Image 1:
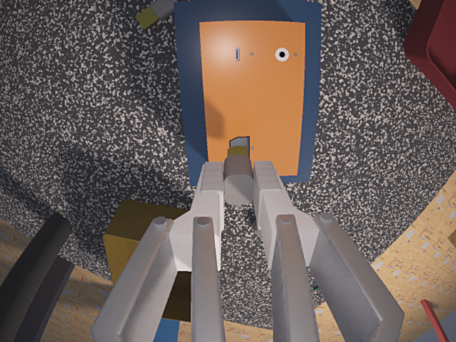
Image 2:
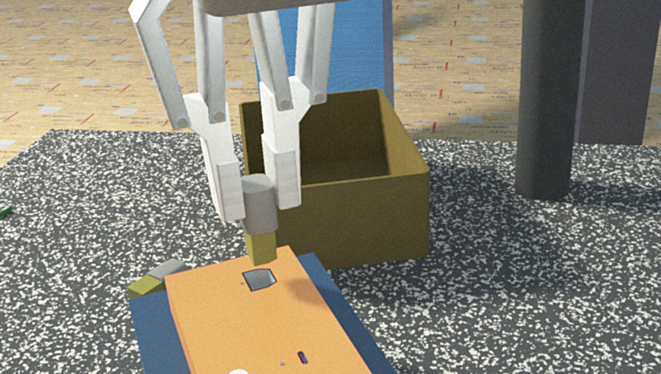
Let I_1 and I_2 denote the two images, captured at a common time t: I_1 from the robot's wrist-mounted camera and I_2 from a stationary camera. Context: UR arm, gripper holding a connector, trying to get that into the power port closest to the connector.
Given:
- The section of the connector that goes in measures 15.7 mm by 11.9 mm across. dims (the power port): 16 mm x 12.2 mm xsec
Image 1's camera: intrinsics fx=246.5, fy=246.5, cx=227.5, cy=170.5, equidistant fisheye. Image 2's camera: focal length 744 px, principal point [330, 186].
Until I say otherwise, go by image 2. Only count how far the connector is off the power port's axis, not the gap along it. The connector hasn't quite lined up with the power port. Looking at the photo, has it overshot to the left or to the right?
It has overshot to the right.
